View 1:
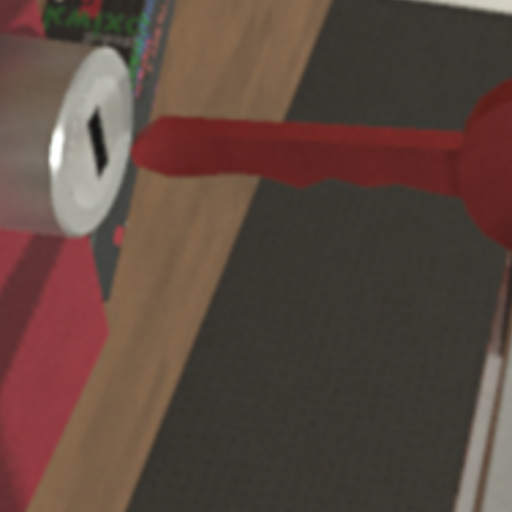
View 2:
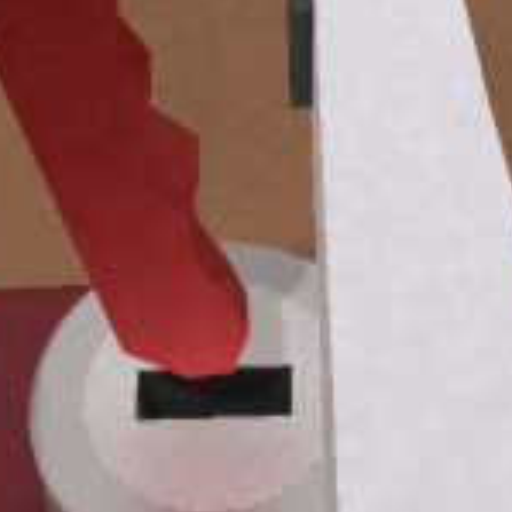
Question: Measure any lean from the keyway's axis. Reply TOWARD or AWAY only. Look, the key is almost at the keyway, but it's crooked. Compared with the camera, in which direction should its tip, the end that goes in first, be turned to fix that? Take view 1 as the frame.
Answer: TOWARD

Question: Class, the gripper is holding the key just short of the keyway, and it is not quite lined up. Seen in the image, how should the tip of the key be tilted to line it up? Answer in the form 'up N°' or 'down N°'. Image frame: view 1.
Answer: up 4°

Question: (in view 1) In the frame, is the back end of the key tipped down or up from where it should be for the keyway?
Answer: up

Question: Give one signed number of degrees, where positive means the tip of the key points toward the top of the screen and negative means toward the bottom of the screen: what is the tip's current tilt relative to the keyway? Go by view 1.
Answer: -4
